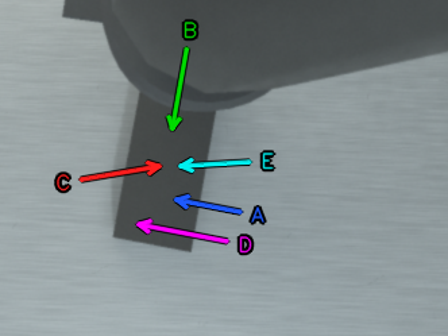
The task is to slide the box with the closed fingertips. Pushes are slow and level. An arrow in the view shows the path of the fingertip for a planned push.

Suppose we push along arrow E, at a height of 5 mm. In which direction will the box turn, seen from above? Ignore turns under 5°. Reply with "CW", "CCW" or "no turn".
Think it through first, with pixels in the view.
The push goes from (249, 162) to (181, 166).
In the view, it goes mostly left.
The center of mass is at (164, 167).
The push's line passes through the center of mass.
Pushing left, through the center of mass, slides it with almost no turn.
Answer: no turn
